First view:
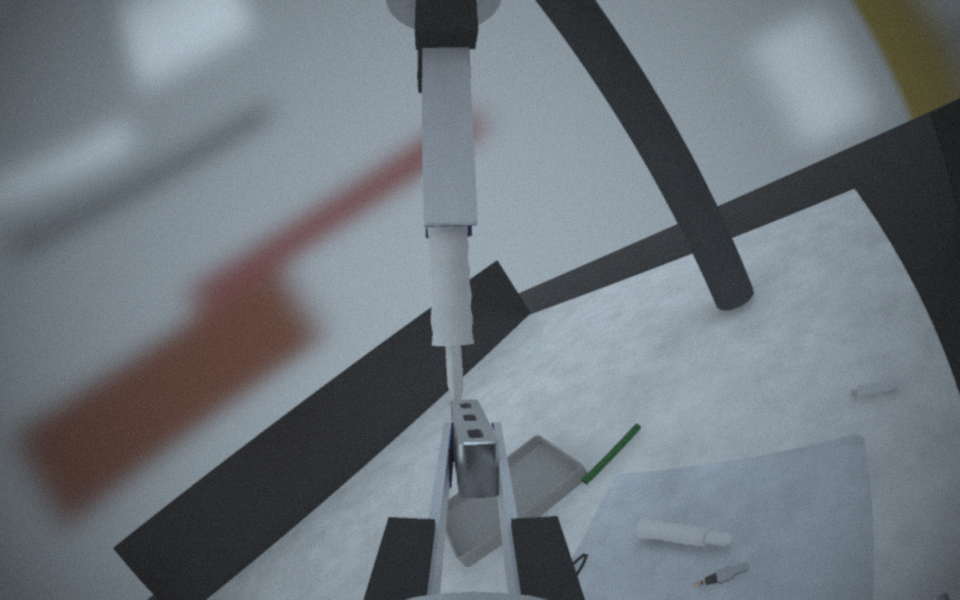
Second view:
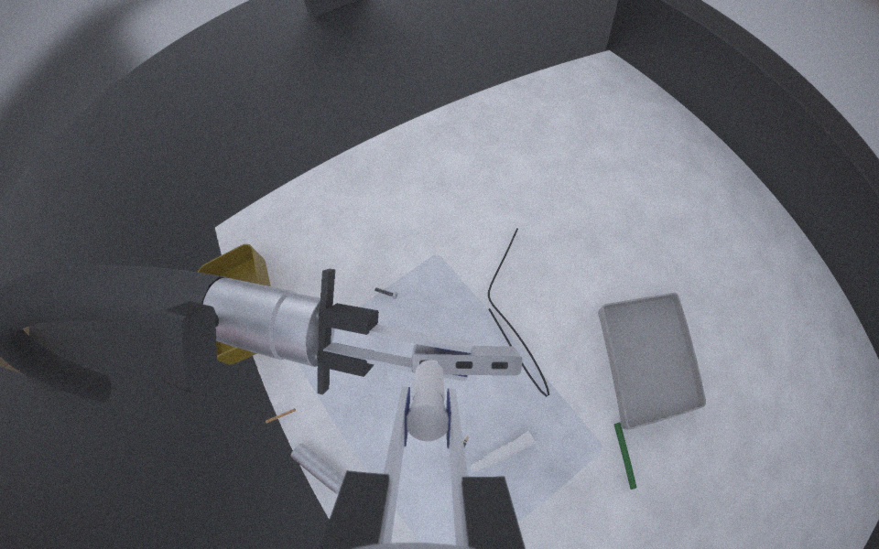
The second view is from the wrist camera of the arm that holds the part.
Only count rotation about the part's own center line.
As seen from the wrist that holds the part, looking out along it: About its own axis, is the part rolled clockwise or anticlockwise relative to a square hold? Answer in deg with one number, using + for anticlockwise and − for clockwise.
9
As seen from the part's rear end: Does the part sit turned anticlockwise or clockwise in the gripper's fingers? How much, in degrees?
9° anticlockwise
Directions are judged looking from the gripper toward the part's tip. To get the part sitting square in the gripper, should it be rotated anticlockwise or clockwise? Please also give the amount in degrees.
9° clockwise
